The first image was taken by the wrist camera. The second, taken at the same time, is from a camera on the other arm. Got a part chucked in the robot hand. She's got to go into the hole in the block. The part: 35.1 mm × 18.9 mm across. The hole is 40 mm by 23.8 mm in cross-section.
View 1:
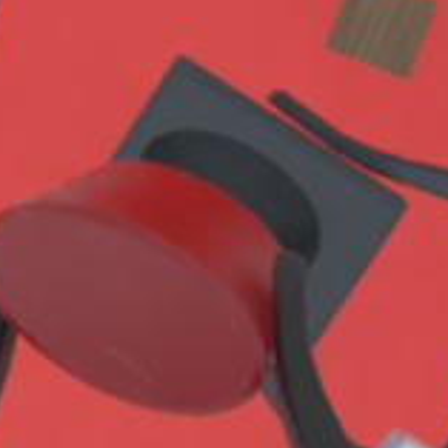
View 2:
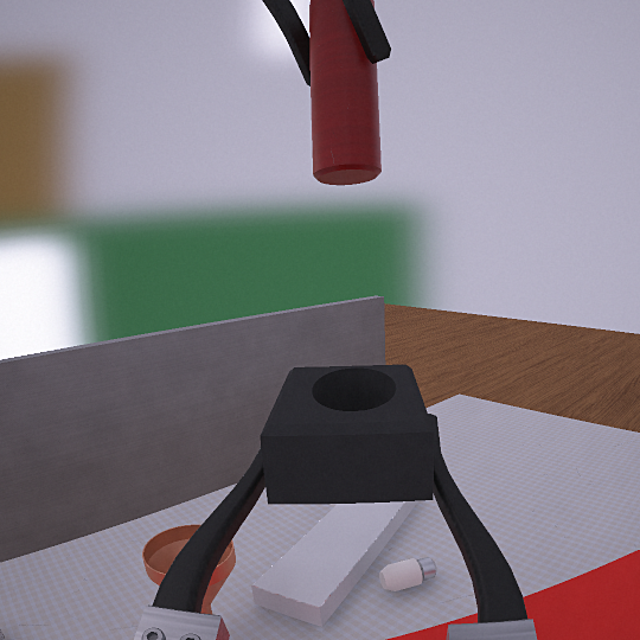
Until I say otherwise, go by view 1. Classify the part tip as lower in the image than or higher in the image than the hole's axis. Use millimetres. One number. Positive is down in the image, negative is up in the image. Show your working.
Tip at [183, 239], hole at [229, 205]
Gap along the axis ≈ 58.6 mm
Pushed straight in, it lands at [207, 193]
Its miss has a component of 11.8 px up in the image
Scale that way ≈ 5.08 px/mm
Offset = 11.8 / 5.08 = 2.3 mm
Answer: -2.3

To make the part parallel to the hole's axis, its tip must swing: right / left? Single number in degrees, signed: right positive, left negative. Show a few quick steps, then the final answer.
Tip at [183, 239]
50 mm back along its center line: [124, 304]
If it were straight, that would be at [147, 307]
The difference has a component of 23.3 px left
At about 8.97 px/mm, that's 23.3 / 8.97 = 2.6 mm
Its tail end leans asin(2.6 / 50) = 3° that way, so its tip points right
Answer: -3

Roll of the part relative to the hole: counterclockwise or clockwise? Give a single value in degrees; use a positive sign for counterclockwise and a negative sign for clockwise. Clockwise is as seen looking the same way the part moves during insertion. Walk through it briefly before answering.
Across its tip, its midline runs from [90, 186] to [277, 291]
Matched to the hole, that would run from [94, 179] to [273, 297]
So it's rolled about 4° counterclockwise
Answer: 4

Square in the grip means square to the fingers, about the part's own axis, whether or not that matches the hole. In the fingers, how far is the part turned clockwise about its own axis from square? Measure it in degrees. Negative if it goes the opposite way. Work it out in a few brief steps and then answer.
Across its tip, its midline runs from [90, 186] to [277, 291]
Square in the fingers, that would run from [78, 235] to [290, 241]
So it's rolled about 28° clockwise
Answer: 28
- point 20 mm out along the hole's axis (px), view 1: [224, 219]
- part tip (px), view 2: [347, 178]
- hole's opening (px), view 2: [354, 386]
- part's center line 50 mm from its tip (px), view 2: [341, 15]
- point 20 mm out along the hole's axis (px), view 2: [351, 317]
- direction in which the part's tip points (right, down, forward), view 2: [0.04, 0.99, 0.14]
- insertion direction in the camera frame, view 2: [0.02, 0.98, 0.18]
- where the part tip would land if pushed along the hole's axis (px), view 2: [352, 381]

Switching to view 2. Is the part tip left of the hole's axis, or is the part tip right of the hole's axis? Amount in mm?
left, 0.3 mm
